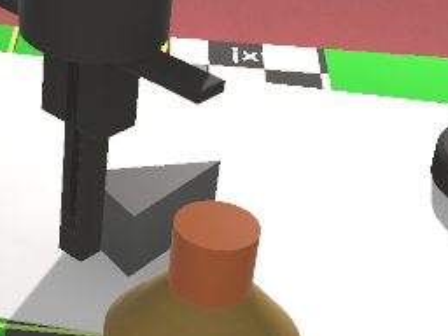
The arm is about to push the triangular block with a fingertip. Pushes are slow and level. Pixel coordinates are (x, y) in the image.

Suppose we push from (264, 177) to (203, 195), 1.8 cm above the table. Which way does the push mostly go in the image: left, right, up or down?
left

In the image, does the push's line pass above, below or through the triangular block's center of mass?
Through it

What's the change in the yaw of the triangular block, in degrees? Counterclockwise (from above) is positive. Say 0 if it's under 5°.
0
